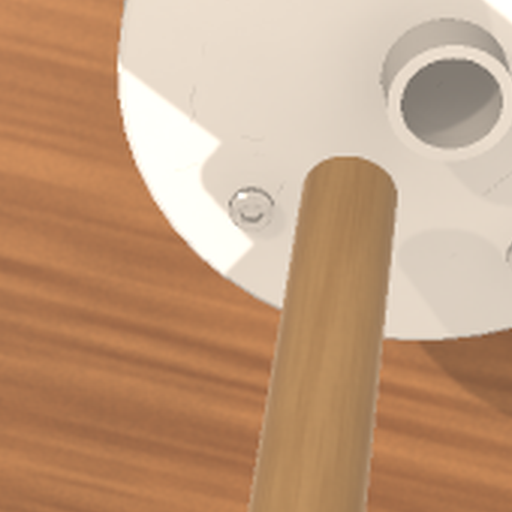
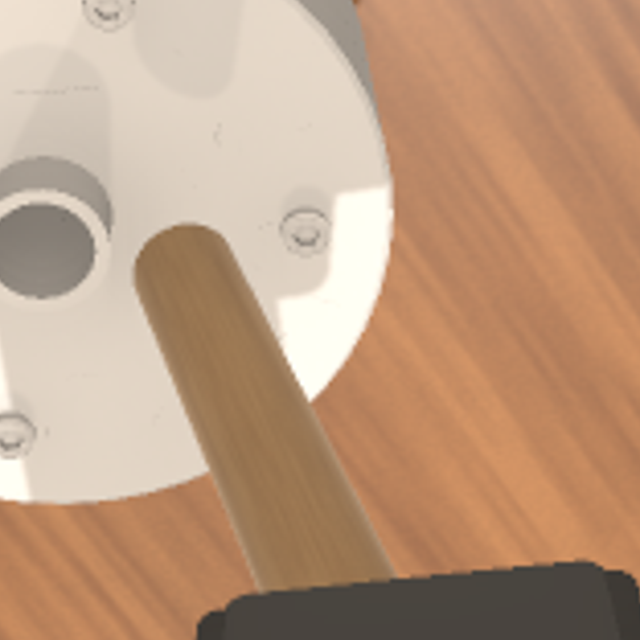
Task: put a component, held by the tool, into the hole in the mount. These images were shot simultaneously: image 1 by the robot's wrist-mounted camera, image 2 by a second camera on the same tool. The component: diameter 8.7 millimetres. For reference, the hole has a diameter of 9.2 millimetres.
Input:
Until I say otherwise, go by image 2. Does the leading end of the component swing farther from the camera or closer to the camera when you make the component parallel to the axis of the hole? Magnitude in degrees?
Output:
Closer, 2 degrees

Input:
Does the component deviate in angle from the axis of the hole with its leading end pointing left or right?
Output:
Left

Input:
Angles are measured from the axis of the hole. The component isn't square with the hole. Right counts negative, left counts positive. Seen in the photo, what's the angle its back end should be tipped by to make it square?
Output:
12°

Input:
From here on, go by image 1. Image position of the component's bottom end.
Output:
[349, 194]

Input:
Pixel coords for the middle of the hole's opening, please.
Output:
[451, 103]

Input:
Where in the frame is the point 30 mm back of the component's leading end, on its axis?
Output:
[318, 425]

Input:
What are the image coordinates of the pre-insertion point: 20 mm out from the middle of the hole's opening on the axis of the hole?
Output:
[478, 211]

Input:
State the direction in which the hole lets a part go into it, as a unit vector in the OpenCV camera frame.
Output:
[0.05, -0.40, 0.92]

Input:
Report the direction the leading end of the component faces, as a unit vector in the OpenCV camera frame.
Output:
[0.19, -0.53, 0.82]

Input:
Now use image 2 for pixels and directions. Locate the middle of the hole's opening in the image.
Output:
[41, 251]

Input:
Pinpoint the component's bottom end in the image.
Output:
[183, 270]

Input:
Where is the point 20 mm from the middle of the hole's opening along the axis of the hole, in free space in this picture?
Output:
[27, 382]

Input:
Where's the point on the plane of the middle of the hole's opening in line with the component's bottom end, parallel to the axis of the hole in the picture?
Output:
[183, 252]

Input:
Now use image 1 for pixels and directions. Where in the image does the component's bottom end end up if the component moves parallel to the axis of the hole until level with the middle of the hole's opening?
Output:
[347, 178]
